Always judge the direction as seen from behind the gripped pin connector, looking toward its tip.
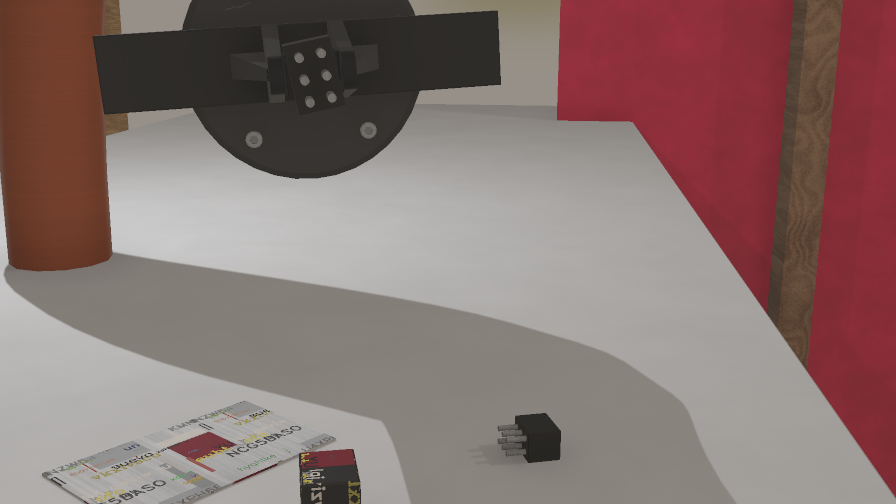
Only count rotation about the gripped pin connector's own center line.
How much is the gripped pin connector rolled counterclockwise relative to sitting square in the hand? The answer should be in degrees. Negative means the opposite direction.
-9
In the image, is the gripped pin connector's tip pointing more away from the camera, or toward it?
toward
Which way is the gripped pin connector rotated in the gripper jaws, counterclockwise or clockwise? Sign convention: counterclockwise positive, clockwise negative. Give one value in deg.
-9
